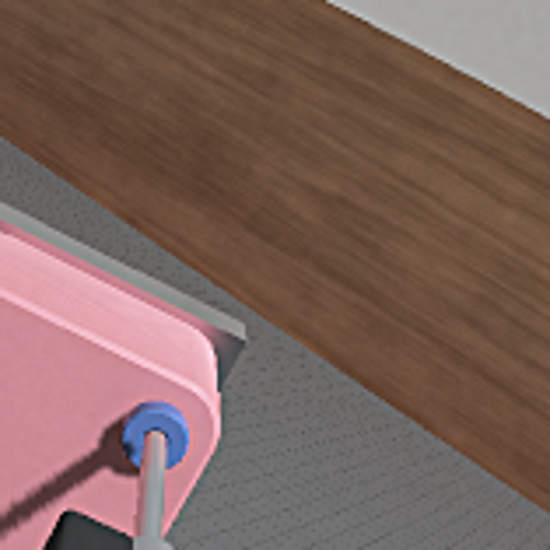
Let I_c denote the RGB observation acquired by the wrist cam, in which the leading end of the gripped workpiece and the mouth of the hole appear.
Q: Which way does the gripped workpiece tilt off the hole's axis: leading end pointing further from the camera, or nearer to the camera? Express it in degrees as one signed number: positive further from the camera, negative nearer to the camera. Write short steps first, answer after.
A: Leading end at (154, 442)
30 mm back along its center line: (149, 520)
If it were straight, that would be at (149, 520)
The difference has a component of 0.4 px further from the camera
At about 5.8 px/mm, that's 0.4 / 5.8 = 0.1 mm
Its rear end leans asin(0.1 / 30) = 0° that way
Answer: 0
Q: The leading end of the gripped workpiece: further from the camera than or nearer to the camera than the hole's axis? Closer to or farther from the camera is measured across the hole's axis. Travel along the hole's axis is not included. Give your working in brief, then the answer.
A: Leading end at (154, 442), hole at (154, 441)
Gap along the axis ≈ 5.6 mm
Pushed straight in, it lands at (155, 429)
Its miss has a component of 12.0 px nearer to the camera
Scale that way ≈ 5.05 px/mm
Offset = 12.0 / 5.05 = 2.4 mm
Answer: Nearer
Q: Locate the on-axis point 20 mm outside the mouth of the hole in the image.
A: (151, 489)
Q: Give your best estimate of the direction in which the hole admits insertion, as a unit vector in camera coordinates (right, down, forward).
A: [0.00, -0.22, 0.97]
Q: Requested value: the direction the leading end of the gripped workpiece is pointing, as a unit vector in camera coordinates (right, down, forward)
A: [0.00, -0.22, 0.97]
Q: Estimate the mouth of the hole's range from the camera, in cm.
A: 20.5 cm
